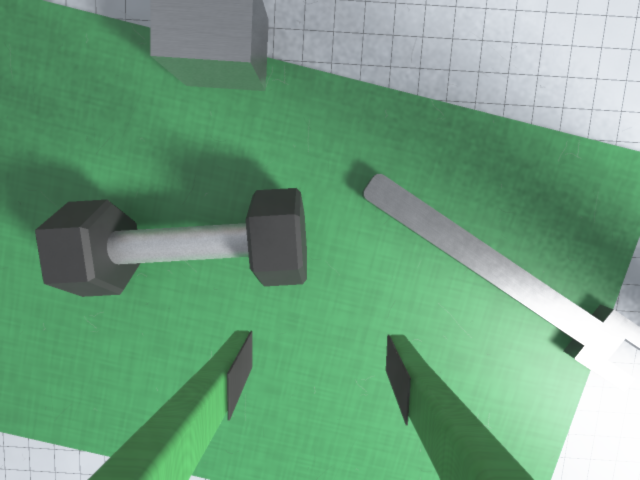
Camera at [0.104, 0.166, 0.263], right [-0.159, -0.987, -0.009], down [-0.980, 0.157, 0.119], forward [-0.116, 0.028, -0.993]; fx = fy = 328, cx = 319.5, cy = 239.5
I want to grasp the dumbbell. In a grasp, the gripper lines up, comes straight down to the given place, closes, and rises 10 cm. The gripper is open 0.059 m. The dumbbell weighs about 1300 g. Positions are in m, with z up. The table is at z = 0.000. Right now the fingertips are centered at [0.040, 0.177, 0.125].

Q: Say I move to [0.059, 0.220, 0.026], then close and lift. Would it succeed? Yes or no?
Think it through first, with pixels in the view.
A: Open fingertips: [219, 272] and [299, 274]
Their height above the table: 0.026 m
Way in: a finger hits the dumbbell at [296, 272].
Answer: No
